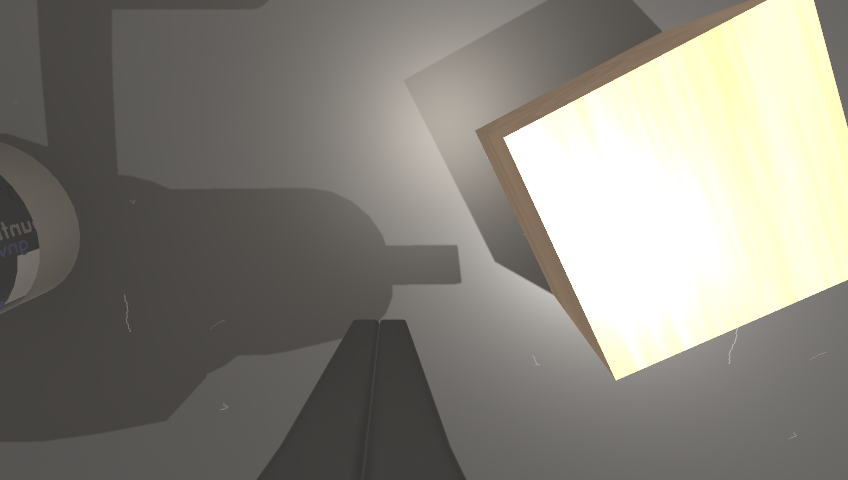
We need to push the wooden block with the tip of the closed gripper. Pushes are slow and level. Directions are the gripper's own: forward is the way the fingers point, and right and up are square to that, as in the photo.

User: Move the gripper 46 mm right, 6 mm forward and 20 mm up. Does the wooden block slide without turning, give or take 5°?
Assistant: Yes.

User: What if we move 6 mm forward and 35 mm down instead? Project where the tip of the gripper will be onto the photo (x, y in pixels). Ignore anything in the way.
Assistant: (390, 415)

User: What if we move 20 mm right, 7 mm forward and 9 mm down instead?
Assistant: (465, 347)

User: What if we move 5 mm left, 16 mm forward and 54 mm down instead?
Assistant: (378, 425)

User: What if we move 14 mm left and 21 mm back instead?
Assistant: (295, 428)

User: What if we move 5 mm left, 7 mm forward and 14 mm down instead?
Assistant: (369, 362)
